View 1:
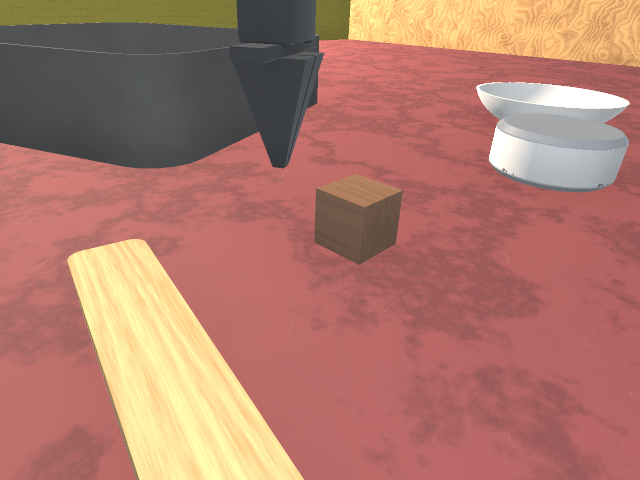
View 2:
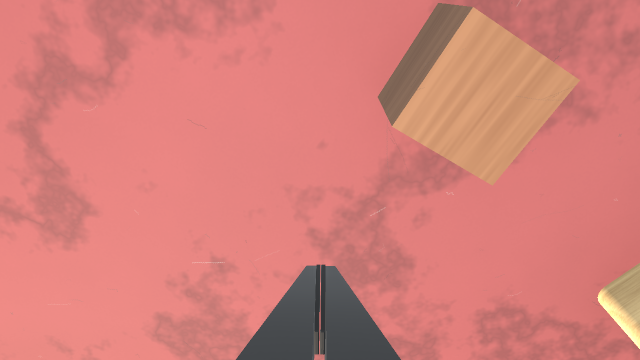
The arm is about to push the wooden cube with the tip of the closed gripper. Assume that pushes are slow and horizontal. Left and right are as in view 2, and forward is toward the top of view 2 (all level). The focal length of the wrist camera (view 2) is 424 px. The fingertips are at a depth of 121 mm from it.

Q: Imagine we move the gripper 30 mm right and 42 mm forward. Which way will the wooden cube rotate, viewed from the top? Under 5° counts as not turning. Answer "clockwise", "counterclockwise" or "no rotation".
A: no rotation
